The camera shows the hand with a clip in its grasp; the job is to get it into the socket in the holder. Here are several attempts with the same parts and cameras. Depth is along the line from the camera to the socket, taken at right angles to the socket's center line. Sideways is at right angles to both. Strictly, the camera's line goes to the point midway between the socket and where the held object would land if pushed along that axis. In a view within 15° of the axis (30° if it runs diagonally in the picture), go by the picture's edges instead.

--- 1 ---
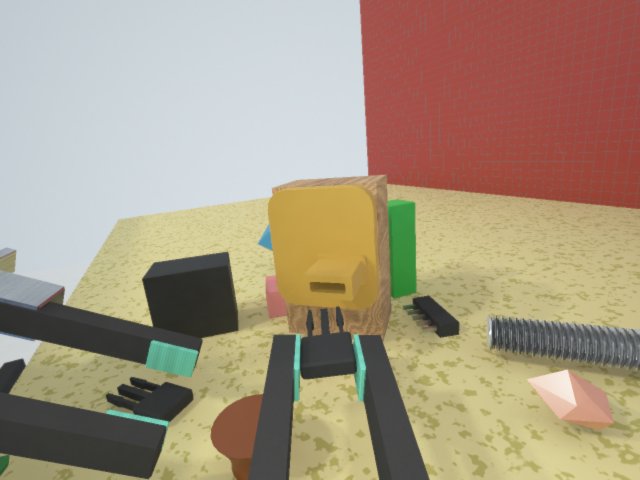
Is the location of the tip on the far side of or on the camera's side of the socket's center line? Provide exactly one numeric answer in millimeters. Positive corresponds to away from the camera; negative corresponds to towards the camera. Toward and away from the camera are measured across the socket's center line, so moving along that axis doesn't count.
9.4
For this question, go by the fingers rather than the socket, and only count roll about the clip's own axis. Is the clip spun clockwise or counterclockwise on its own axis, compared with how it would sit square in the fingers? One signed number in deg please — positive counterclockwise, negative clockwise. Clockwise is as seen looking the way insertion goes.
9
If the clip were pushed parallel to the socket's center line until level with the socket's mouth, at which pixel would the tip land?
(327, 307)
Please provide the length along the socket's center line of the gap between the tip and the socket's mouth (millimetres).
5.2 mm

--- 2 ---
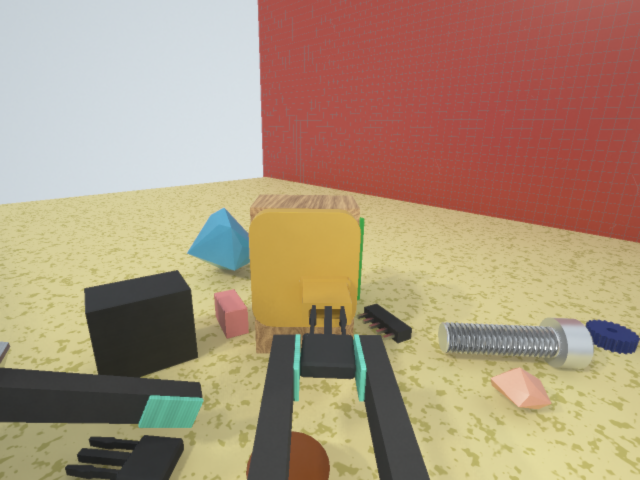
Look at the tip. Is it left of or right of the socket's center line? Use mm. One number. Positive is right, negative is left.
0.9
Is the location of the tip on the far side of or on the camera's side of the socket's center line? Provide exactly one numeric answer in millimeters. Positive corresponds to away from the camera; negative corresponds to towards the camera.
-5.6
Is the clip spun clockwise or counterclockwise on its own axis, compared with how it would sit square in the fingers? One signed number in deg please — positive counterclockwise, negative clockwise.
0
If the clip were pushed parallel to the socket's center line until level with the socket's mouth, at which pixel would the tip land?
(327, 304)
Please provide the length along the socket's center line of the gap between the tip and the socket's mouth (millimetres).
5.1 mm

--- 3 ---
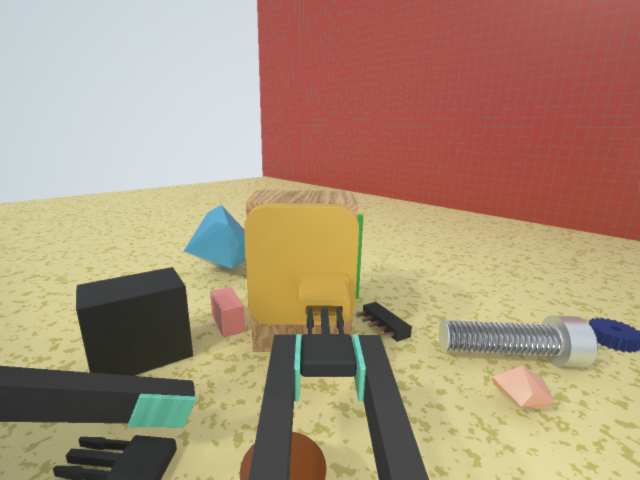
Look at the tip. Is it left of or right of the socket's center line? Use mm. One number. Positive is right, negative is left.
0.0
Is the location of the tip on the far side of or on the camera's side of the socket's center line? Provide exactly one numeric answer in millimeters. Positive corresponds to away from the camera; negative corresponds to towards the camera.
0.0
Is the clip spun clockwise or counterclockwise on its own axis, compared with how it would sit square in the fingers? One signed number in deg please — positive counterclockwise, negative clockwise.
0
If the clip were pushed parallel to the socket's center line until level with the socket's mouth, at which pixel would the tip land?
(324, 310)
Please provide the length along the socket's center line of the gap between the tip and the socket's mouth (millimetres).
1.4 mm

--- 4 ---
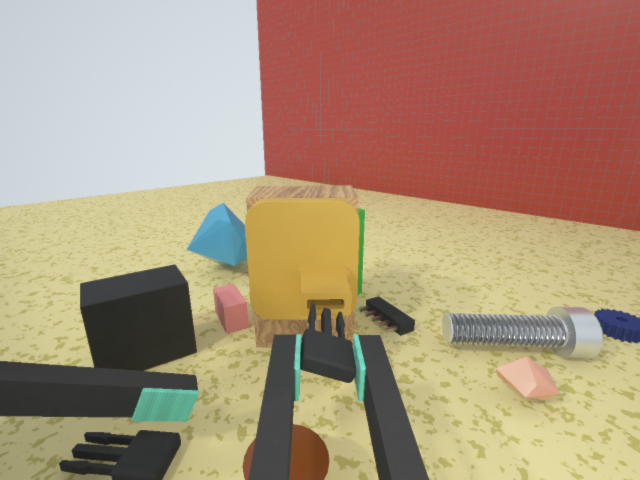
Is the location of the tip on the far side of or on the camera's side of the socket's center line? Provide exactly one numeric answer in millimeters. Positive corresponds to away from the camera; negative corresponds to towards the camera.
2.7
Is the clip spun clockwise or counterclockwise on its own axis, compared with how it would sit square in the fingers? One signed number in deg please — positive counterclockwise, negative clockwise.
-18
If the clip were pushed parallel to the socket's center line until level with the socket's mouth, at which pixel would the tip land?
(325, 309)
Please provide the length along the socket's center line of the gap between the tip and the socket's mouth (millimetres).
2.4 mm

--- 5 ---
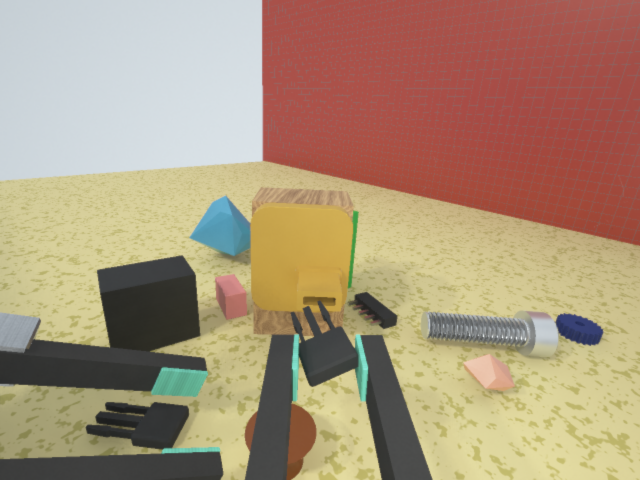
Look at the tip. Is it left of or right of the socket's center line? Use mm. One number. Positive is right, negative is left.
-6.7
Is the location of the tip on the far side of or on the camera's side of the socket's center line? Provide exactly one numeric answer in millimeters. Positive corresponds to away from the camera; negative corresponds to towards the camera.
-10.3
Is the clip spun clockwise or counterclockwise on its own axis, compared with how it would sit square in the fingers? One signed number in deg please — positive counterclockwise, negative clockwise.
17
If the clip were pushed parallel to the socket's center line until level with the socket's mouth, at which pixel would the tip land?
(307, 285)
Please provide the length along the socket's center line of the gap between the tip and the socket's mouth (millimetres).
25.3 mm

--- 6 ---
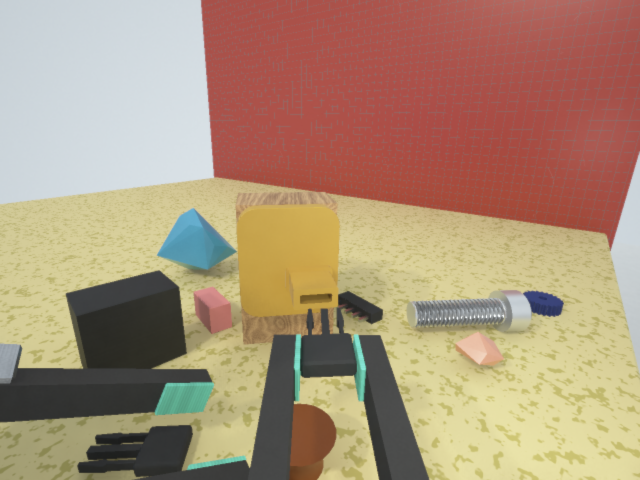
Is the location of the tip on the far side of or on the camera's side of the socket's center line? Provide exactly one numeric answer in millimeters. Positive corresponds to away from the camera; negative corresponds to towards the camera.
-5.1
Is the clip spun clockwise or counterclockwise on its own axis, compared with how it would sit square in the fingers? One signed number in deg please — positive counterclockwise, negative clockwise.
3
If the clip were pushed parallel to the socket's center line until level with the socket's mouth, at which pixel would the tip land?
(315, 290)
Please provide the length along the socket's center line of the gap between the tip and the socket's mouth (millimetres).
24.5 mm

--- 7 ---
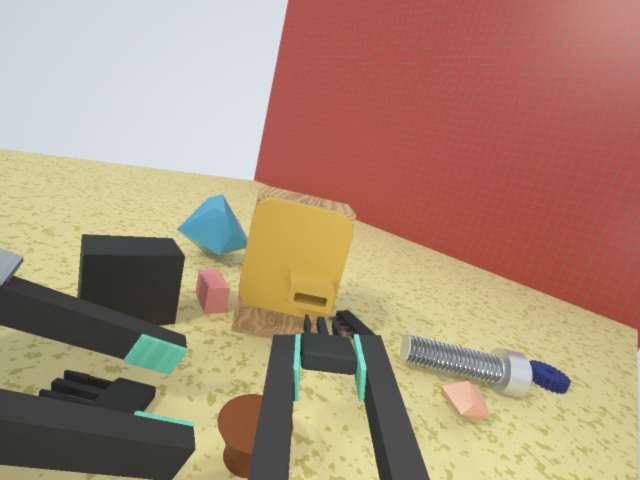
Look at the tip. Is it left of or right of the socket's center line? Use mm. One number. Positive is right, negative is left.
4.4
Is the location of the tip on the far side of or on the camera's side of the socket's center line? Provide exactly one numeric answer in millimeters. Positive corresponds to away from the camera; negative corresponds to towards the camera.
1.1
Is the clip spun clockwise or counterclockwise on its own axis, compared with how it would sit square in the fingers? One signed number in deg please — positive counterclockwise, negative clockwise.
-9
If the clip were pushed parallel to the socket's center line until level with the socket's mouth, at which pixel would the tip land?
(318, 301)
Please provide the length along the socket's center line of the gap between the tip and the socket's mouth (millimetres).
22.6 mm
